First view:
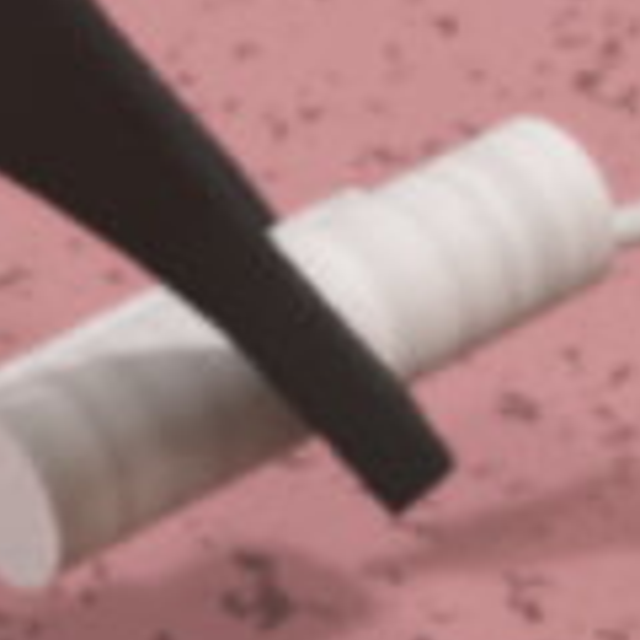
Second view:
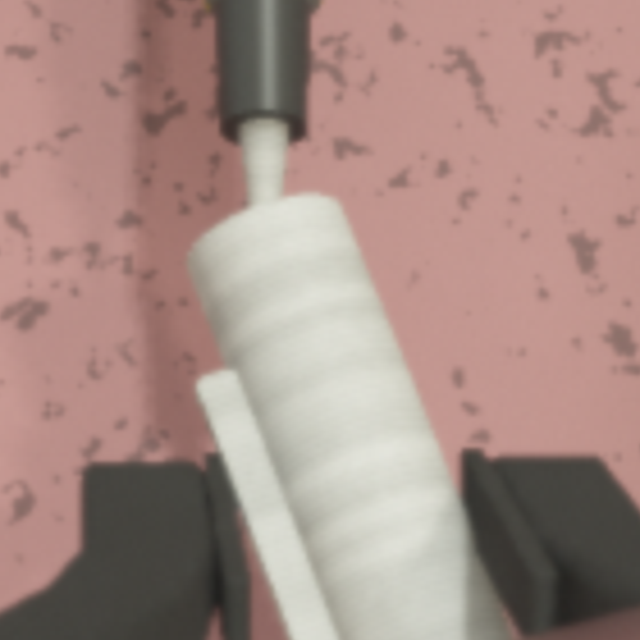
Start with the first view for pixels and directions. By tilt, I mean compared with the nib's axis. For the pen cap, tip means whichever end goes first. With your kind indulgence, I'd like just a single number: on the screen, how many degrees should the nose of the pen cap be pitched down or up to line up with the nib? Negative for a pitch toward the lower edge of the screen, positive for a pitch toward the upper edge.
-13°
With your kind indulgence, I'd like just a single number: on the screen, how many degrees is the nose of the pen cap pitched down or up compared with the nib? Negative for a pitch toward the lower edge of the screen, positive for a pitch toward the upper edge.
+13°
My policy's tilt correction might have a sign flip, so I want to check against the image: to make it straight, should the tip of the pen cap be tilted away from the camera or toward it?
The tip should be tilted toward the camera.
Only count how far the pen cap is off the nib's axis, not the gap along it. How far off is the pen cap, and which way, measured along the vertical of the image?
2.2 mm toward the top
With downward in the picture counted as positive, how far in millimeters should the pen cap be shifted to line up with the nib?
+2.2 mm
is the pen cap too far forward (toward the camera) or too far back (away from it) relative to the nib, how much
too far forward, 1.2 mm
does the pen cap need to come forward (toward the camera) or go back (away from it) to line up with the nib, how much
back, 1.2 mm
